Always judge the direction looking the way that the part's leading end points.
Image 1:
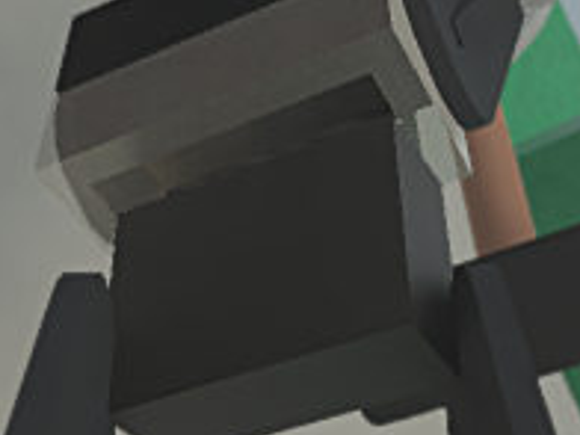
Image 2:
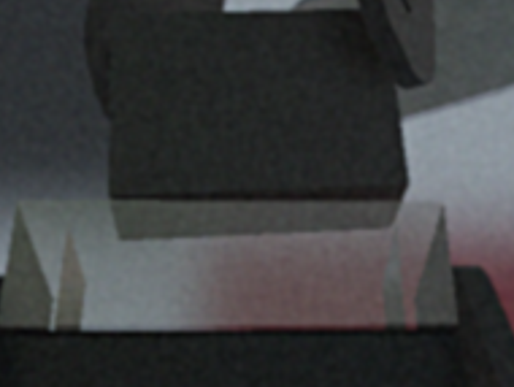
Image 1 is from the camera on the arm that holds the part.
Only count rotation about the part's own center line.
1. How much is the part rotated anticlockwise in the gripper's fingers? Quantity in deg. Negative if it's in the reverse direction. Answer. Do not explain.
29
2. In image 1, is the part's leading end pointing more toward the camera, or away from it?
away
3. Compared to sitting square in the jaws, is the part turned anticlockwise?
yes
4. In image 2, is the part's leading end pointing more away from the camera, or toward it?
toward
